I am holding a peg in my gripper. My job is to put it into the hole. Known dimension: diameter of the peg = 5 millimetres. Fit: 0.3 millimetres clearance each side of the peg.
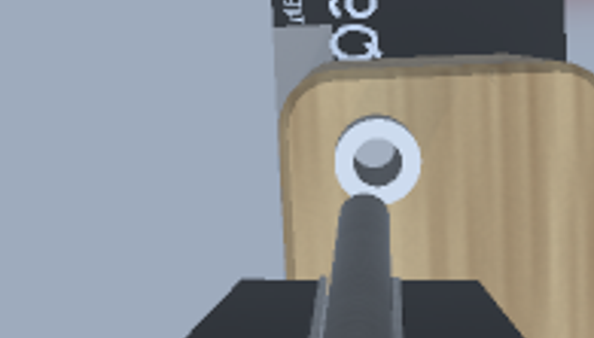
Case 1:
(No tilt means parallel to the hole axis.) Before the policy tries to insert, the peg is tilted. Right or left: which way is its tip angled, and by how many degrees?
Right, 1.8 degrees

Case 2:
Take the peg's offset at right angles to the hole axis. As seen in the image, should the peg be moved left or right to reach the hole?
Right

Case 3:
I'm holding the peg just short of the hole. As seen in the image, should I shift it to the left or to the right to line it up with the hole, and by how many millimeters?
To the right, 1.8 mm

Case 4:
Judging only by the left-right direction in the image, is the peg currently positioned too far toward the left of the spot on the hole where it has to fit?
Yes

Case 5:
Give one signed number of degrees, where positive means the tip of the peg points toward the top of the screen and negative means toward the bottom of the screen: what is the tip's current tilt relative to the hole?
6.5

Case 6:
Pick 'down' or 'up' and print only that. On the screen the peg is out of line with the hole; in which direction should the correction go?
up

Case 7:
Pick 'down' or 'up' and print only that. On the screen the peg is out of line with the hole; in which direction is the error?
down
